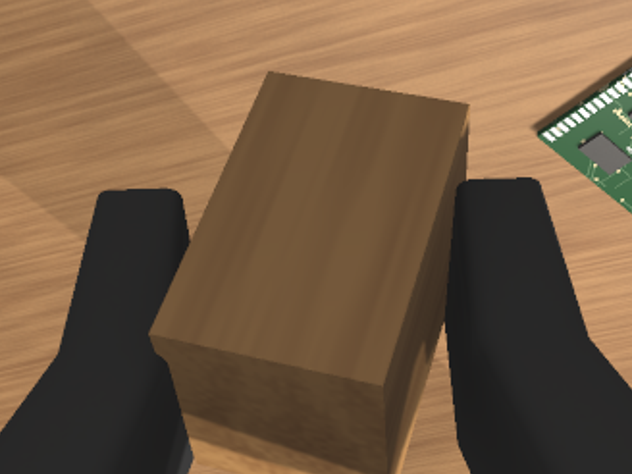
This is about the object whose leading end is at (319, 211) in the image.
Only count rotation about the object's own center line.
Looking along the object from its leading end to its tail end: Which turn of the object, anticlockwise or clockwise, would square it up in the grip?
anticlockwise
